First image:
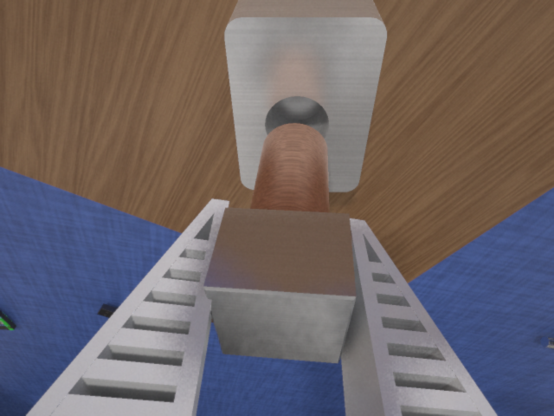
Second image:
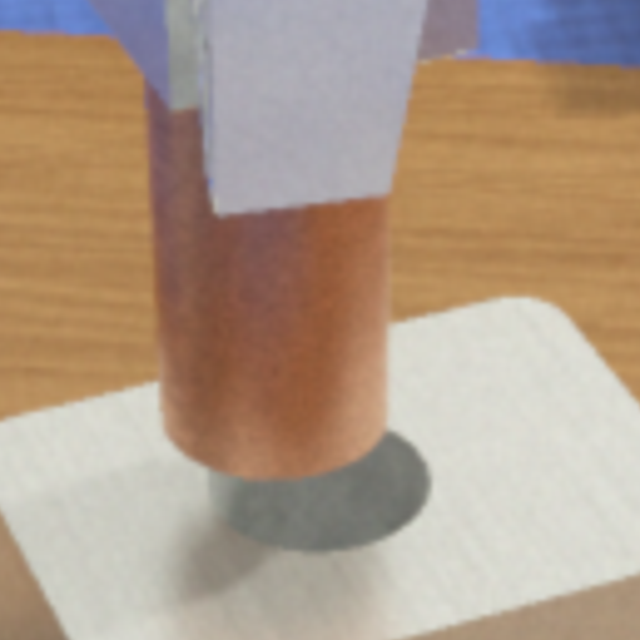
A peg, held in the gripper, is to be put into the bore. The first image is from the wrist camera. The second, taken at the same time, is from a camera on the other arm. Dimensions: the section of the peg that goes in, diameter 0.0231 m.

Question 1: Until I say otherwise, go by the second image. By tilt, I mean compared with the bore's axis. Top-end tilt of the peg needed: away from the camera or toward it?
The top end needs tilting 2° toward the camera.
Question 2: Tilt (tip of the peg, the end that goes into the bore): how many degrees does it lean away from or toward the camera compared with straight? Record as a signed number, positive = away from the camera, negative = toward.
-2°
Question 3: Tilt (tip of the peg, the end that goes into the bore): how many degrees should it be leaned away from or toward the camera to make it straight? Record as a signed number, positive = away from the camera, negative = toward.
2°
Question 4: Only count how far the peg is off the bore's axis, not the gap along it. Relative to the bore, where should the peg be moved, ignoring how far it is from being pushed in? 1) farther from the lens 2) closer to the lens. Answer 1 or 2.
1
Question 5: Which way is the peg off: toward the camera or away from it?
Toward the camera, 1.2 mm.
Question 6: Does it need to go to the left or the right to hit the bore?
right
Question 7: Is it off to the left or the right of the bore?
left
